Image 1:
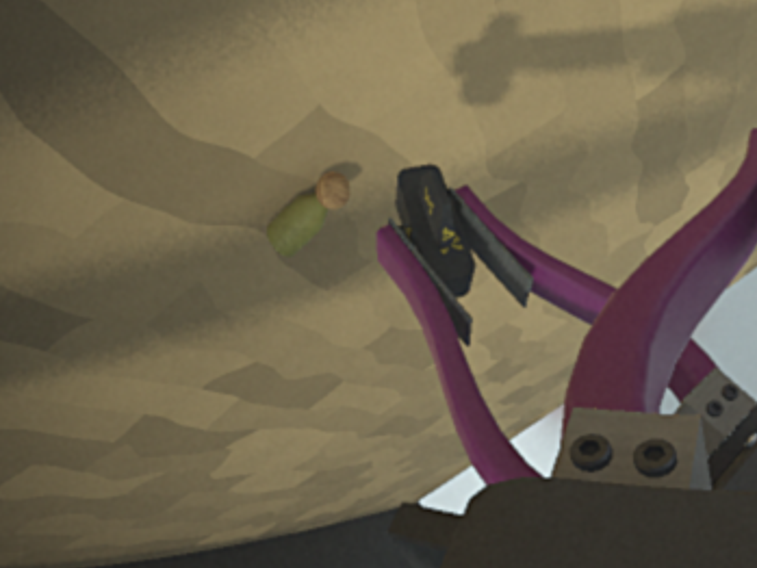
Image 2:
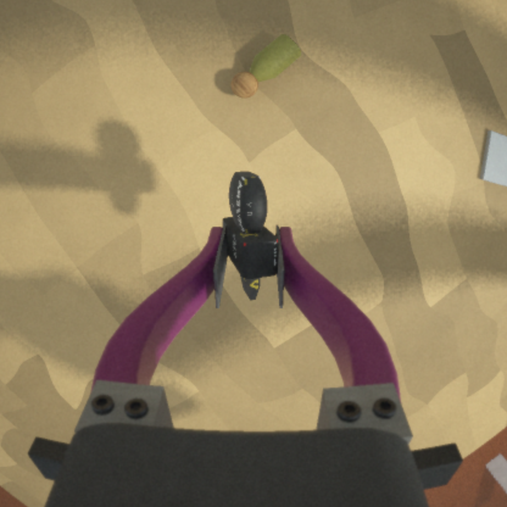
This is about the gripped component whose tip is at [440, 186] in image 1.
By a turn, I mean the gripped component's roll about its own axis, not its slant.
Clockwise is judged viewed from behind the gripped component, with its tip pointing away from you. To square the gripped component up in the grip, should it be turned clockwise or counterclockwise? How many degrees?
17.0 degrees clockwise
